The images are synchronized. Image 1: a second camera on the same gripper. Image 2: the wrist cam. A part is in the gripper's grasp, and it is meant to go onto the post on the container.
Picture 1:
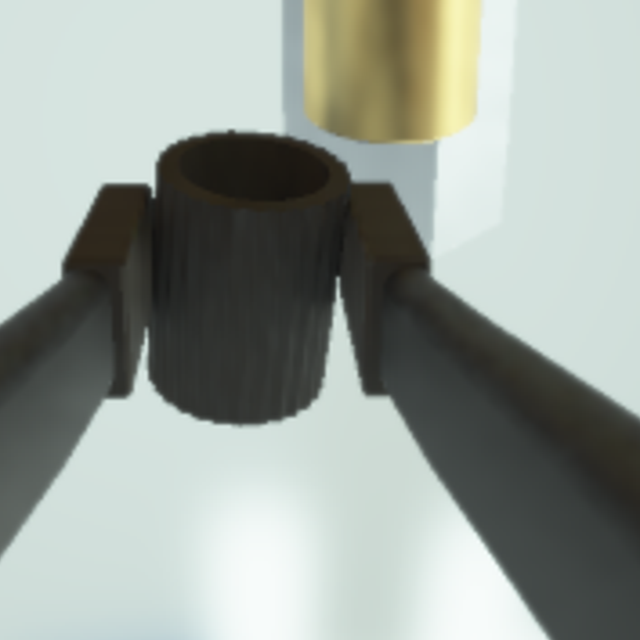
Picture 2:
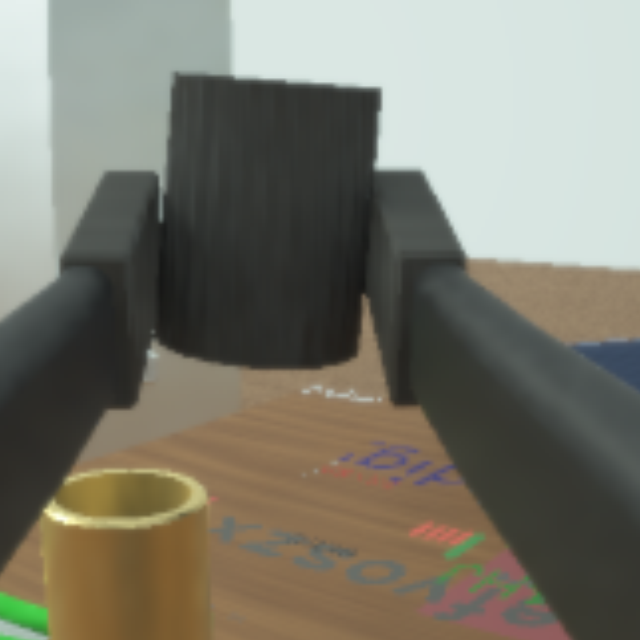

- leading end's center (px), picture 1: x=254, y=167
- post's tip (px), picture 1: x=390, y=111
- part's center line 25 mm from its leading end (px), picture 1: x=236, y=362
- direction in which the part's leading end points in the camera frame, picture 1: [0.07, -0.93, -0.37]
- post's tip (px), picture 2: x=123, y=494
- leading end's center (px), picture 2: x=256, y=343
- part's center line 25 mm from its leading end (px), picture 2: x=276, y=95
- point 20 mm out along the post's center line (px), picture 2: x=113, y=282
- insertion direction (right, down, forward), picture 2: [0.02, 1.00, 0.01]
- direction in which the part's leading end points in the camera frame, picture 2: [-0.08, 1.00, 0.02]
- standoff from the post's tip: 11.3 mm
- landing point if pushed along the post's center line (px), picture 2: x=258, y=449
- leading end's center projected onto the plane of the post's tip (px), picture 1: x=251, y=66

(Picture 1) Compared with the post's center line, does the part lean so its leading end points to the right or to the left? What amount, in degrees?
right, 6°

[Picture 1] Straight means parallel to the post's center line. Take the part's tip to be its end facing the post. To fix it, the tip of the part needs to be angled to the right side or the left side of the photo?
It needs to be angled to the left side.

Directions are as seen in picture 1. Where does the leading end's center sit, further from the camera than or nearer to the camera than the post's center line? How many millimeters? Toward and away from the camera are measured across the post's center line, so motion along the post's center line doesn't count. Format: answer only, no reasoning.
further, 12.4 mm

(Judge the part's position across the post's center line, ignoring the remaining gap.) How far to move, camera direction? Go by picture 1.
12.4 mm toward the camera.

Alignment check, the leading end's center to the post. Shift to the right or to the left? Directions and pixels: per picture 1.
right
